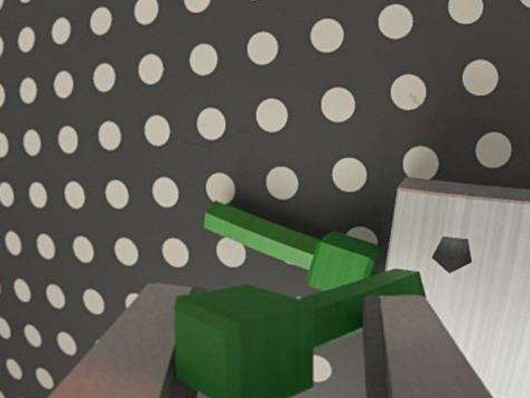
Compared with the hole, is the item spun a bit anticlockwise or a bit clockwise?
anticlockwise

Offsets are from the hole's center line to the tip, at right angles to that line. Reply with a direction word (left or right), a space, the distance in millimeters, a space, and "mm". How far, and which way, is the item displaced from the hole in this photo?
left 6.3 mm

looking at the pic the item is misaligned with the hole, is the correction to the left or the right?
to the right

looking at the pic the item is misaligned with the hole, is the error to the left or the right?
to the left

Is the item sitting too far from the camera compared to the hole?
Yes

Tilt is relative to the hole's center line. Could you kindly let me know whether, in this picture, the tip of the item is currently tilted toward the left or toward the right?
The tip is tilted toward the right.

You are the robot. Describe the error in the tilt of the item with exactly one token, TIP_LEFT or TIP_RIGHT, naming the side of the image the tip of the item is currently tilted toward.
TIP_RIGHT

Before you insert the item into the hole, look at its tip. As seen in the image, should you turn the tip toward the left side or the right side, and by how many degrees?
The left side, 26 degrees
